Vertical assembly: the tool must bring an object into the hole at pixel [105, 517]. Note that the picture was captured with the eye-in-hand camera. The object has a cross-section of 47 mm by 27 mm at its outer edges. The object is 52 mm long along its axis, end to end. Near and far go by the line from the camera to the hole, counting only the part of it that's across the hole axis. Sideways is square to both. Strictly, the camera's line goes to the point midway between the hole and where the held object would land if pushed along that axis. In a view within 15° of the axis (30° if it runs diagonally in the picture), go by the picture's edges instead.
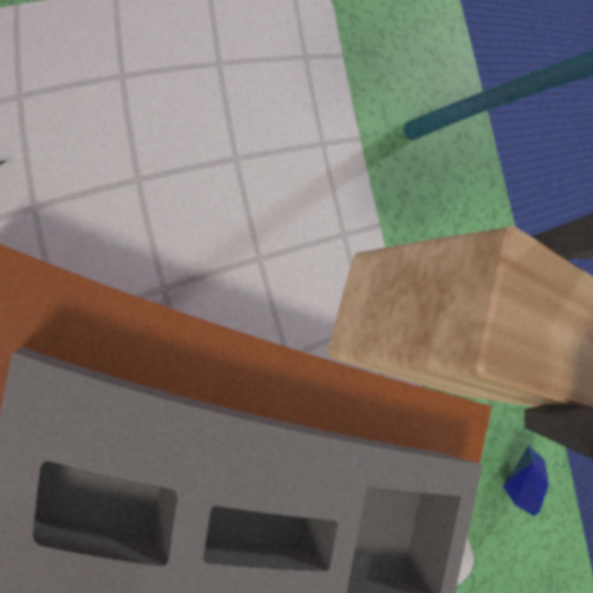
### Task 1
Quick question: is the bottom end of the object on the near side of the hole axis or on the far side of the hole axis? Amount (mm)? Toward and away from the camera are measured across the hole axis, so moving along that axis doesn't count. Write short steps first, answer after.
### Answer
Leading end at (412, 329), hole at (105, 517)
Gap along the axis ≈ 68.3 mm
Pushed straight in, it lands at (302, 325)
Its miss has a component of 73.8 px to the far side
Scale that way ≈ 2.78 px/mm
Offset = 73.8 / 2.78 = 26.5 mm
Final answer: far side, 26.5 mm
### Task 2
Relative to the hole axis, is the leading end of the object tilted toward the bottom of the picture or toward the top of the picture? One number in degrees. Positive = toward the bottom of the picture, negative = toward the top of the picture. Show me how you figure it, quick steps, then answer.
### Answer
Leading end at (412, 329)
50 mm back along its center line: (565, 333)
If it were straight, that would be at (565, 333)
The difference has a component of 0.3 px toward the top of the picture
At about 4.5 px/mm, that's 0.3 / 4.5 = 0.1 mm
Its rear end leans asin(0.1 / 50) = 0° that way
Final answer: 0
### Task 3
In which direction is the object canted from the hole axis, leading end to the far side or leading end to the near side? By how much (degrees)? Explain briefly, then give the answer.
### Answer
Leading end at (412, 329)
50 mm back along its center line: (565, 333)
If it were straight, that would be at (565, 333)
The difference has a component of 0.3 px to the far side
At about 3.75 px/mm, that's 0.3 / 3.75 = 0.1 mm
Its rear end leans asin(0.1 / 50) = 0° that way
Final answer: 0°
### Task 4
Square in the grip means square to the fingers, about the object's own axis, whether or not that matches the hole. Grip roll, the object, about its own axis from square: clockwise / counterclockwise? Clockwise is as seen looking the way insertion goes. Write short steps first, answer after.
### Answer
Across its leading end, its midline runs from (401, 376) to (423, 284)
Square in the fingers, that would run from (413, 377) to (412, 281)
So it's rolled about 17° clockwise
Final answer: clockwise
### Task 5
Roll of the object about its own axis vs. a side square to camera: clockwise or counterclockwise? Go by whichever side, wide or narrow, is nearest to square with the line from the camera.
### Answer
clockwise
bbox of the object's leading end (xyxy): [328, 253, 481, 393]
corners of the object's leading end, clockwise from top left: (355, 253), (481, 309), (463, 393), (328, 353)
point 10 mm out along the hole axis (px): (108, 528)
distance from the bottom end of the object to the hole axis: 99.5 mm
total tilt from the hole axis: 0°
